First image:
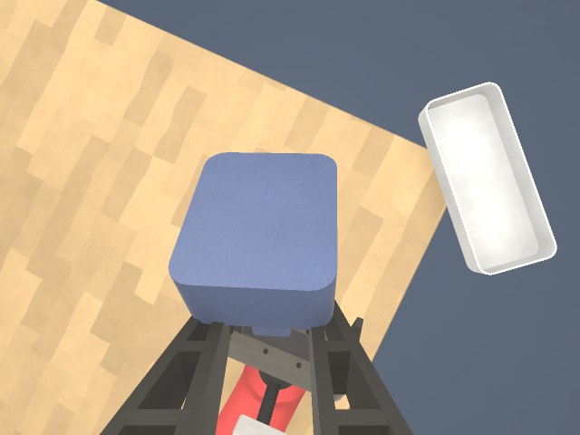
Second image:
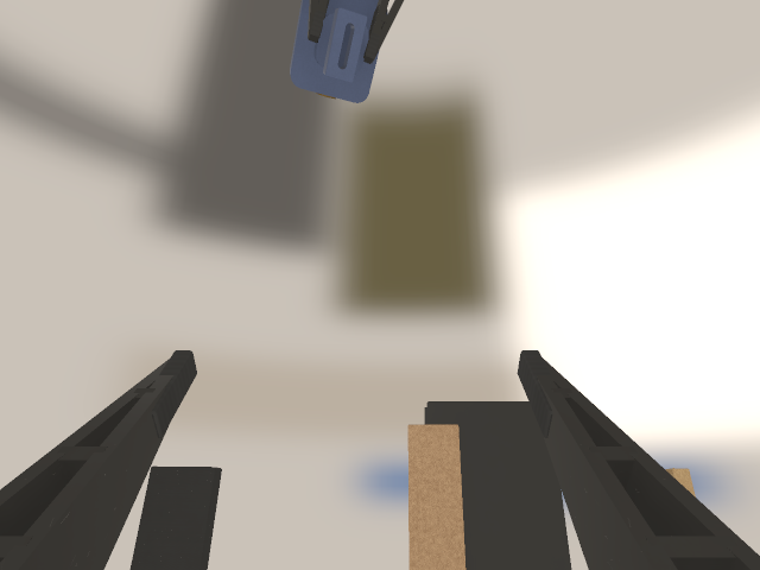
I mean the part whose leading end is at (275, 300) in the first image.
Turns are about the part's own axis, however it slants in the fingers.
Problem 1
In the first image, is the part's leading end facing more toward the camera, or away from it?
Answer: Away
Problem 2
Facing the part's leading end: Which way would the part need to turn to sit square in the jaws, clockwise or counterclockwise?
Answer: Clockwise
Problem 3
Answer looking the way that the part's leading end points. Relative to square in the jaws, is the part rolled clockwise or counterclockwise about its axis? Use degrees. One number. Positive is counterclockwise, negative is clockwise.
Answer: -5
